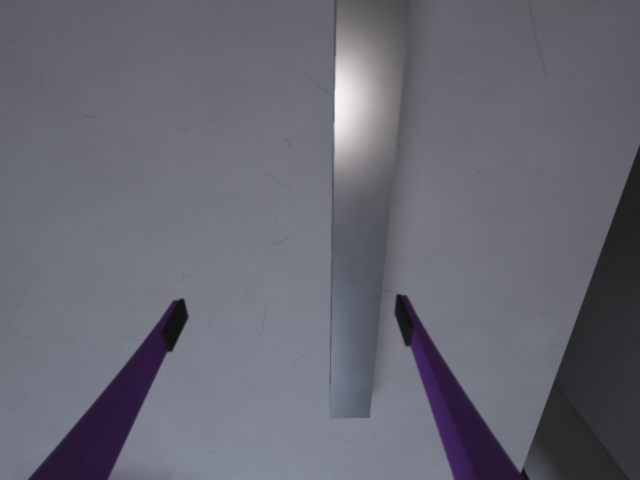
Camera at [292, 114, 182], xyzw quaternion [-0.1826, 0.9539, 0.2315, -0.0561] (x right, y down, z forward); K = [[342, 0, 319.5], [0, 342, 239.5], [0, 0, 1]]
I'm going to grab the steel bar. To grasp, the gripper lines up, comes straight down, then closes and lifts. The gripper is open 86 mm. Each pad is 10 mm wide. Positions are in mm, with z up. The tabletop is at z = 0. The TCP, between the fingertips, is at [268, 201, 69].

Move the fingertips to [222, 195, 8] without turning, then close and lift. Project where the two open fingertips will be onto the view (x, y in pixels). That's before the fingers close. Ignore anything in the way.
[300, 256] and [445, 253]

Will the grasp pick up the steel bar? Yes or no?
Yes
